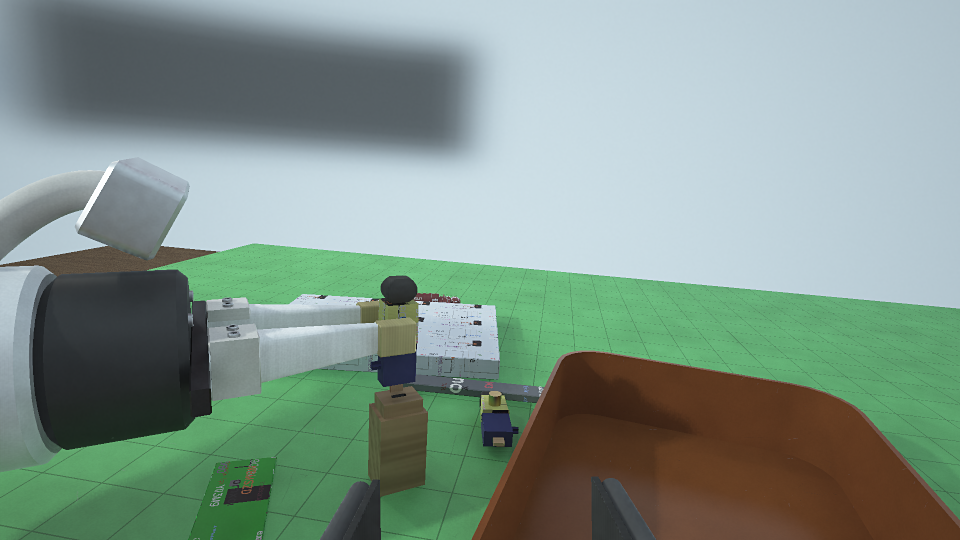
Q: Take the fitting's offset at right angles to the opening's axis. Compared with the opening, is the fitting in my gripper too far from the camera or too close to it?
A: It's too far from the camera.

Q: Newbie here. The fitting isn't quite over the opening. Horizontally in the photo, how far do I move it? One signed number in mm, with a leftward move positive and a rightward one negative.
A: -1.3 mm

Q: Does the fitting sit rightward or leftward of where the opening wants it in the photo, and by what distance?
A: Leftward, 1.3 mm
